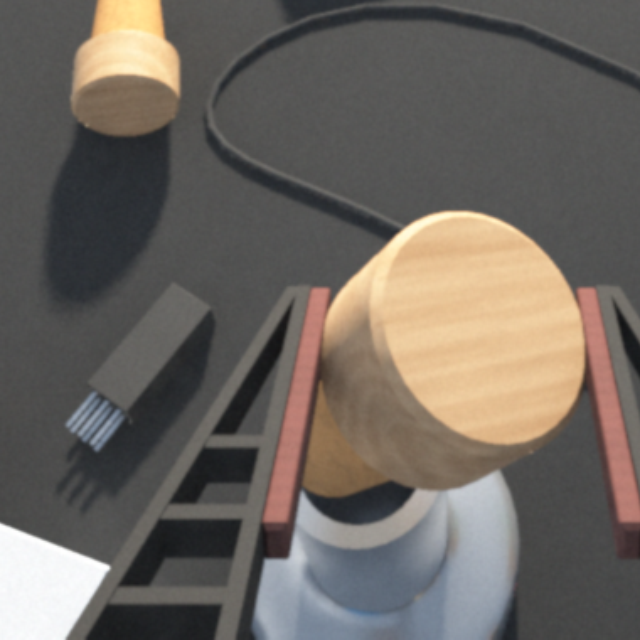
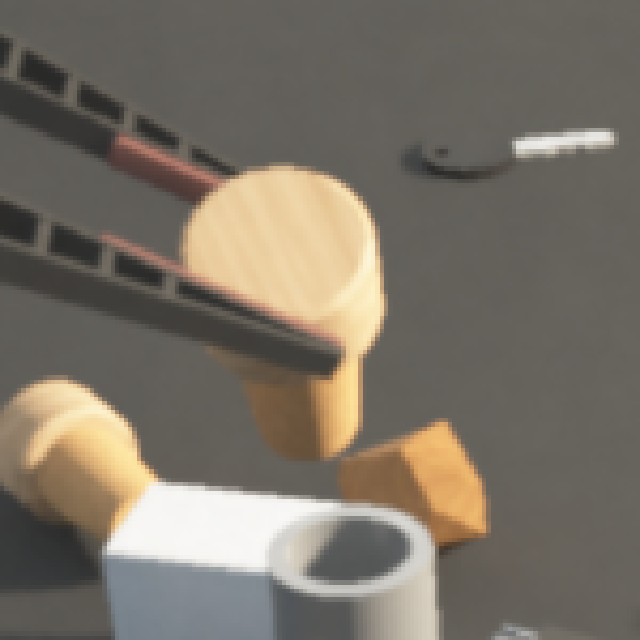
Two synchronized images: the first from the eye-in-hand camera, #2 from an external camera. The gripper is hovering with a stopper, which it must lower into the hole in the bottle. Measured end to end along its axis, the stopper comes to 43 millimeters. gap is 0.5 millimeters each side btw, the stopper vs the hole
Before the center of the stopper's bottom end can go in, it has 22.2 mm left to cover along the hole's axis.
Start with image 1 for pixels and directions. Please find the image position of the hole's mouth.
[360, 455]

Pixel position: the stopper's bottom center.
[331, 436]

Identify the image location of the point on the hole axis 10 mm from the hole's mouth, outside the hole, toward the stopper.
[356, 433]

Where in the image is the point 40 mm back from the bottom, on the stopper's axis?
[472, 334]

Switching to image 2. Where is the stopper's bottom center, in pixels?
[308, 418]

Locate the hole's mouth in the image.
[348, 549]

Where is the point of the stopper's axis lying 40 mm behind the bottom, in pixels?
[279, 257]

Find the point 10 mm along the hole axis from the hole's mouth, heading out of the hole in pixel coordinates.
[343, 494]

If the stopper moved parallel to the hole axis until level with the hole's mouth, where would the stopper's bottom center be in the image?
[320, 543]

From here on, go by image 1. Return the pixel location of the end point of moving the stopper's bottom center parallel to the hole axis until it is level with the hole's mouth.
[344, 486]

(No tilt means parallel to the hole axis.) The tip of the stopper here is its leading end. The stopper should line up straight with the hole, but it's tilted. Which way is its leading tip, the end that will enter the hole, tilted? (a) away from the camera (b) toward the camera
a

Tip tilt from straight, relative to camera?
10° away from the camera.

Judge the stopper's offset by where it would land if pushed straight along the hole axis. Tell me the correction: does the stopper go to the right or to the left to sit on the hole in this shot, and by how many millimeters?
To the right, 3.4 millimeters

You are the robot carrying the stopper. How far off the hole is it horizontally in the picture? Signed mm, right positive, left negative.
-3.4 mm

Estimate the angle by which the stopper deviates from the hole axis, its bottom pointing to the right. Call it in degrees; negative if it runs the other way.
-26

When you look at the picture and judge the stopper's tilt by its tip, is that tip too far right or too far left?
The tip is too far left.

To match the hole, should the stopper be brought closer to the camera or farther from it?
Farther

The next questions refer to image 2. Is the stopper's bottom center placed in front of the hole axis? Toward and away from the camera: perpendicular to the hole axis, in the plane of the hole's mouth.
no
